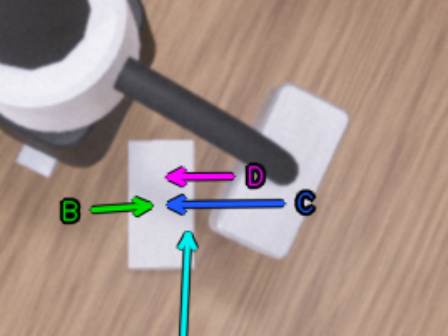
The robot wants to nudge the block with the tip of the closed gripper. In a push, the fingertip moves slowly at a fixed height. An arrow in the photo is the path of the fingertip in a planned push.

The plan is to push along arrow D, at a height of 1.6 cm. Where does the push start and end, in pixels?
From [231, 176] to [169, 177]

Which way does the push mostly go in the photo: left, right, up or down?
left

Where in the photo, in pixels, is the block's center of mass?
[162, 205]

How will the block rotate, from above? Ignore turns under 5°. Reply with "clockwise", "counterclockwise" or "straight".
counterclockwise
